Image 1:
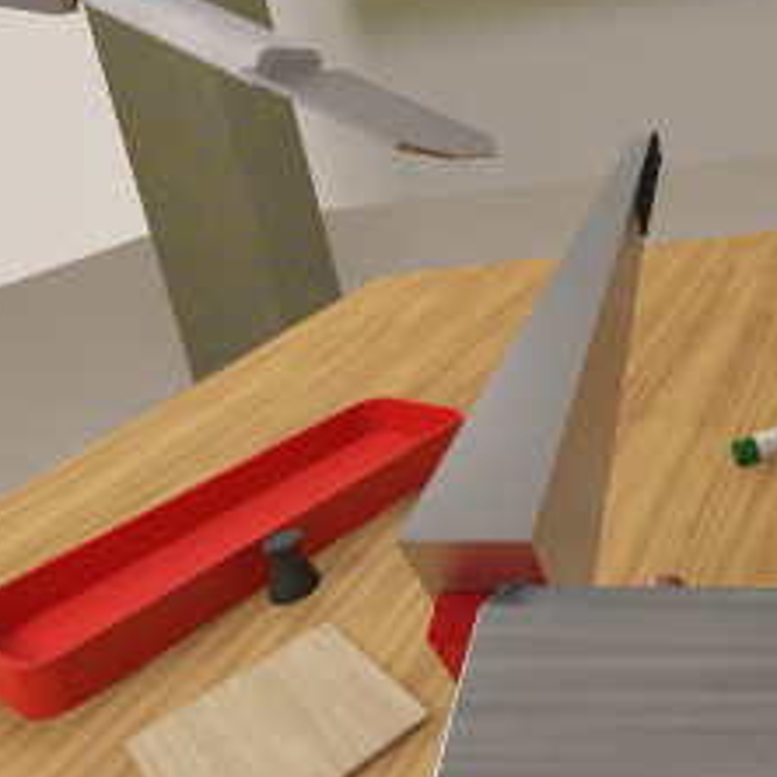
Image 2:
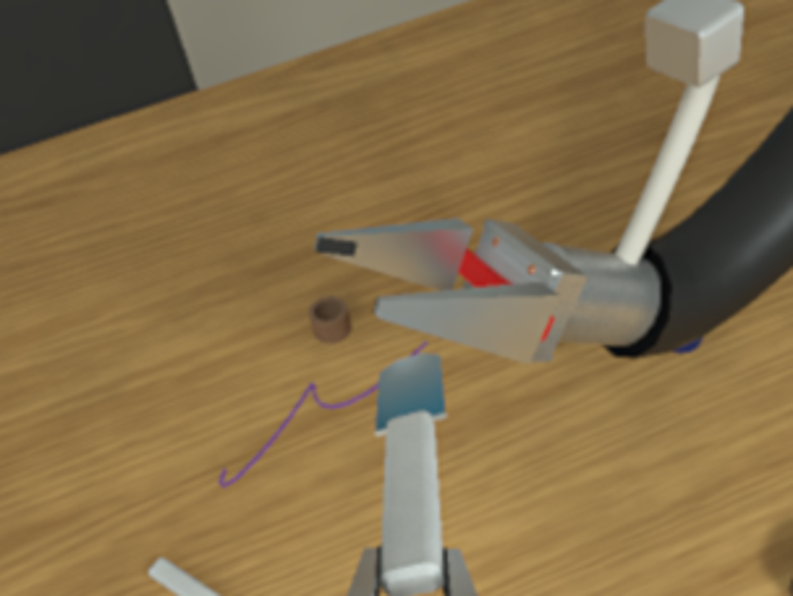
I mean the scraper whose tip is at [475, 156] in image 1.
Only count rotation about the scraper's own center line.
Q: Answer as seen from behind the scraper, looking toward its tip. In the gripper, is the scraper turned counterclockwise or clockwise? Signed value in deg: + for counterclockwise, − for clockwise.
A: 17.5
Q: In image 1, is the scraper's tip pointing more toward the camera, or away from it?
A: toward
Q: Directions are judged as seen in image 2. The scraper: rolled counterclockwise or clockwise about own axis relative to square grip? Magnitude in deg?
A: 17.5 degrees counterclockwise
